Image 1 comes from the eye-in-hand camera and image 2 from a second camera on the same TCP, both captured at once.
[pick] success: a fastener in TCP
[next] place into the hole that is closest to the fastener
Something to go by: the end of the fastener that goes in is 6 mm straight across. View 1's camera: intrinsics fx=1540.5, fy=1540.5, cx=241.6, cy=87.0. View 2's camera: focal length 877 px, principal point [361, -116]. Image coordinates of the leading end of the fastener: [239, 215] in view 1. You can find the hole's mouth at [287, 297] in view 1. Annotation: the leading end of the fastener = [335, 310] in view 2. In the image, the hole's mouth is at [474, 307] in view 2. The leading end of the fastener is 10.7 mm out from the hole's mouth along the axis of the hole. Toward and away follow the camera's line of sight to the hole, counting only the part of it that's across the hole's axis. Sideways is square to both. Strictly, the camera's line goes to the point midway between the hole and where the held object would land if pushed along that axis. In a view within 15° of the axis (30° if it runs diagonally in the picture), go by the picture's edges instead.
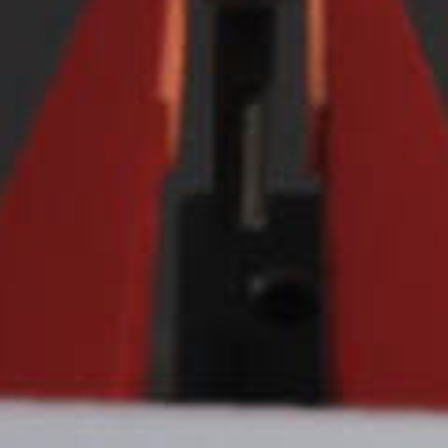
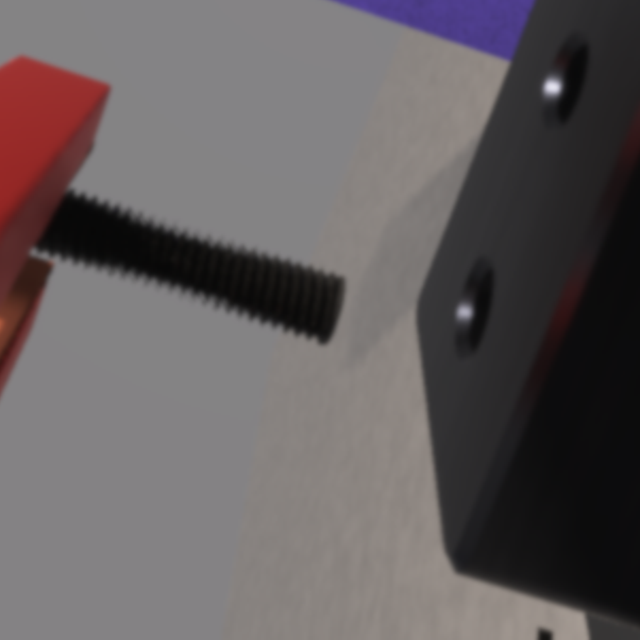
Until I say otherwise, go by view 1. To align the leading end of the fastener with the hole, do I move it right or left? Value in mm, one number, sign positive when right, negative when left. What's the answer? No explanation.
5

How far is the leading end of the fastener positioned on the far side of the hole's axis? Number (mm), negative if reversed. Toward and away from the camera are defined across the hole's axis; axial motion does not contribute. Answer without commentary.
2

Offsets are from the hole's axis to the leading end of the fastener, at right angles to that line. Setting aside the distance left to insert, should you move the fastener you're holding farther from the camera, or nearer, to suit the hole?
Nearer

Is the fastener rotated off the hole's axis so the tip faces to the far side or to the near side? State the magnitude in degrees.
0°

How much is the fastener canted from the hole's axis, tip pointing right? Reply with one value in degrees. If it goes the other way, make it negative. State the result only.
0

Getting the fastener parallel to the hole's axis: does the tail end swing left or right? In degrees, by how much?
0°
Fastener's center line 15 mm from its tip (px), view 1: [242, 107]
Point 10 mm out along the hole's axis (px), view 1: [290, 232]
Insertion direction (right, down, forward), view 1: [-0.02, 0.77, 0.64]
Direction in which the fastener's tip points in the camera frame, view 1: [-0.02, 0.77, 0.64]
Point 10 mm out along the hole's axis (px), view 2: [363, 271]
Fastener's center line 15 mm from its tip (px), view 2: [172, 258]
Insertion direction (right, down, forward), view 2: [0.94, 0.33, 0.06]
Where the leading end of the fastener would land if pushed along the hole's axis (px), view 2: [449, 347]
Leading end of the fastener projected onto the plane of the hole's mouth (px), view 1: [237, 284]

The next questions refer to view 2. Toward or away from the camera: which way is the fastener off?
Away from the camera

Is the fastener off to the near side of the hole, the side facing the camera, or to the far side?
far
